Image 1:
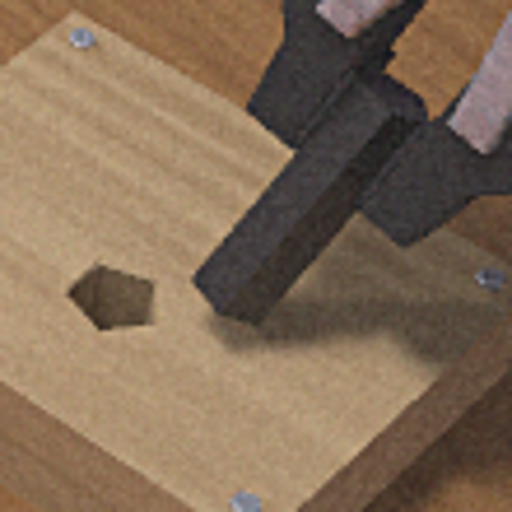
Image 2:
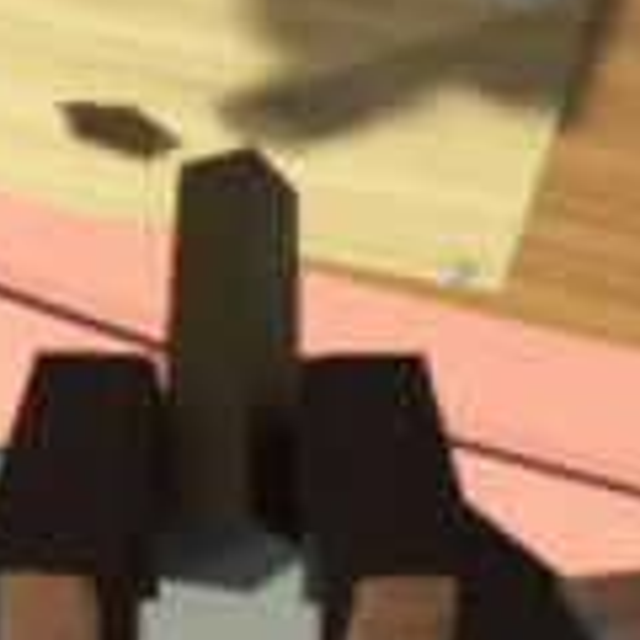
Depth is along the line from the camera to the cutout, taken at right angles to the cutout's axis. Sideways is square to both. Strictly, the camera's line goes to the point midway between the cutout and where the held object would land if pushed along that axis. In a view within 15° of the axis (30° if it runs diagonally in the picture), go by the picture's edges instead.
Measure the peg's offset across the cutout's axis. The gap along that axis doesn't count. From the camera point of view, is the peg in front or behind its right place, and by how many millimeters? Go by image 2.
In front, 9.1 mm

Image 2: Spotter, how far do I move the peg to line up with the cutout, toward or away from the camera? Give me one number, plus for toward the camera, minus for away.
-9.1 mm

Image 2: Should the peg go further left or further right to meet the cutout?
left

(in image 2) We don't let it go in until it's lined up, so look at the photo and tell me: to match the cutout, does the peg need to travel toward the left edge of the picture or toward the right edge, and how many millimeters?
Toward the left edge, 12.9 mm

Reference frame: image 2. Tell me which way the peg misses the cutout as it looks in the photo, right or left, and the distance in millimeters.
Right, 12.9 millimeters

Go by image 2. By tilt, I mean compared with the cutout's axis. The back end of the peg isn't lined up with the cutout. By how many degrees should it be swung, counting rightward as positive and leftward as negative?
-7.5°

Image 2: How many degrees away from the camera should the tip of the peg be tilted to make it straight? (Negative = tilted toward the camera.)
-26.2°

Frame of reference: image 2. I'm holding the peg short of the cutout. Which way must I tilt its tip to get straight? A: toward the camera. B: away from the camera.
A
